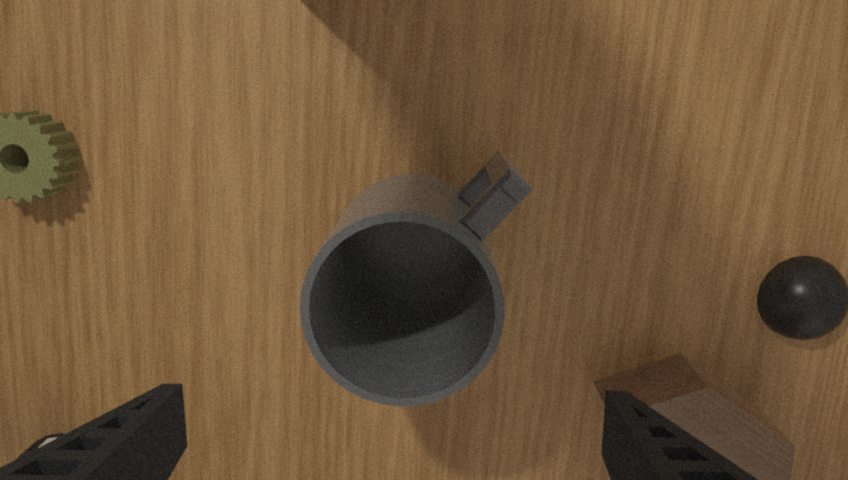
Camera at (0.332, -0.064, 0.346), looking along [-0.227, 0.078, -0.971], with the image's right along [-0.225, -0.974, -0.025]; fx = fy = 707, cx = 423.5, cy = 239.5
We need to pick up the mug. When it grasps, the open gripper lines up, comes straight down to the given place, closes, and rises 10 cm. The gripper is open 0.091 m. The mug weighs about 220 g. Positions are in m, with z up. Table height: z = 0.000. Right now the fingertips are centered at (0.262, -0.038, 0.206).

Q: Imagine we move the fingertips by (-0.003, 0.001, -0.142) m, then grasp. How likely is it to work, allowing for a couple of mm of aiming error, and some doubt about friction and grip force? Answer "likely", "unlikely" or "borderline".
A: likely

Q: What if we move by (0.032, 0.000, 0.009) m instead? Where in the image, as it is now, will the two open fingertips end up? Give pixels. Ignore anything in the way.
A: (120, 291) and (585, 297)

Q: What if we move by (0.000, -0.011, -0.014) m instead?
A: (249, 377) and (635, 383)

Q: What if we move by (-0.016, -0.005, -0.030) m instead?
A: (262, 412) and (608, 418)

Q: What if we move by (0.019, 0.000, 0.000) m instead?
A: (158, 336) and (588, 342)
